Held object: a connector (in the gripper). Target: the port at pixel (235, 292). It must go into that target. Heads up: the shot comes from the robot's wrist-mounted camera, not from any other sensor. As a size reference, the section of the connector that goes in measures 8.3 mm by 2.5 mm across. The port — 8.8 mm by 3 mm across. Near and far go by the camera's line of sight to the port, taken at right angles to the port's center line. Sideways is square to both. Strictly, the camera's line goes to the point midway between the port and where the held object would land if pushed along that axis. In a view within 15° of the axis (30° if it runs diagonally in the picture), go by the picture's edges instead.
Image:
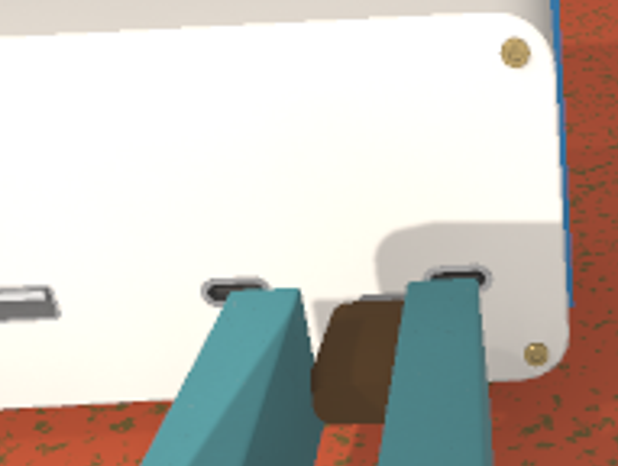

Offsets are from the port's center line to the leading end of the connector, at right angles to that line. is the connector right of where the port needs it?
yes
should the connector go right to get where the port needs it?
no
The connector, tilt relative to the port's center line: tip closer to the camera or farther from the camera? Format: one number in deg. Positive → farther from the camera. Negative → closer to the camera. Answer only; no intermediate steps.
+1
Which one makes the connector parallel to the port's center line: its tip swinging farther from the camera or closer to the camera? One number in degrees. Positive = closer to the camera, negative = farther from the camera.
+1
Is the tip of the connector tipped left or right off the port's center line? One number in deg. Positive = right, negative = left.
+2
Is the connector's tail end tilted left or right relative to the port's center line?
left
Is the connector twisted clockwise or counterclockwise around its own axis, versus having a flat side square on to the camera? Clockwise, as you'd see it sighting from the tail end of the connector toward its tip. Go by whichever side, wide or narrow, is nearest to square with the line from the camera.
counterclockwise
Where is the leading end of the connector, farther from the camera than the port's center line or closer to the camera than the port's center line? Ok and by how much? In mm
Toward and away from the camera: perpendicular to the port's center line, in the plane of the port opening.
closer, 10 mm
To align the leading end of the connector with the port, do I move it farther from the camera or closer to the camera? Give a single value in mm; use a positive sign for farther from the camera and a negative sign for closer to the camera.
+10
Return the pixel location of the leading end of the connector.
(385, 300)
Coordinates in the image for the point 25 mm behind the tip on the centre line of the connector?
(360, 387)
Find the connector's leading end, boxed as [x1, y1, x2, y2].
[358, 292, 412, 308]
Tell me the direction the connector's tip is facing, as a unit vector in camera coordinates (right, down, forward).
[-0.01, -0.52, 0.86]
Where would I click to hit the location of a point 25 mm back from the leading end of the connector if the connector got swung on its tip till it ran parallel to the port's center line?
(366, 391)
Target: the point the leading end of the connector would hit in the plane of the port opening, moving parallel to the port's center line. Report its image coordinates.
(388, 282)
